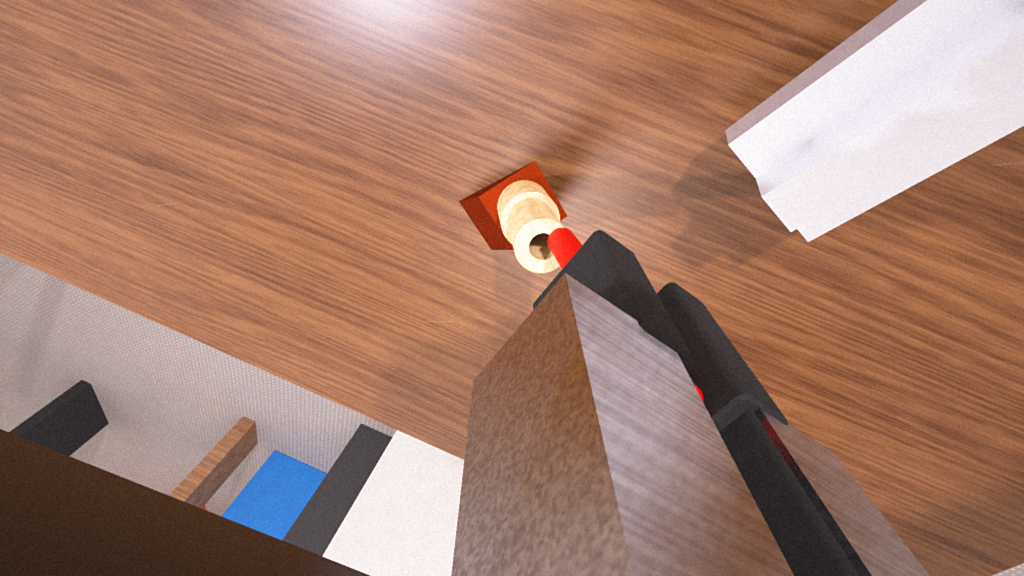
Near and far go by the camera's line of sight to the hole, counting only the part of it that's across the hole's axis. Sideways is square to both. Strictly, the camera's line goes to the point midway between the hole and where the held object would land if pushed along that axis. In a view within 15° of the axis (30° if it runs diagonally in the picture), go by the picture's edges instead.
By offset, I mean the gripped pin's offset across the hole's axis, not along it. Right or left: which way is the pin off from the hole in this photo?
It's off to the right.
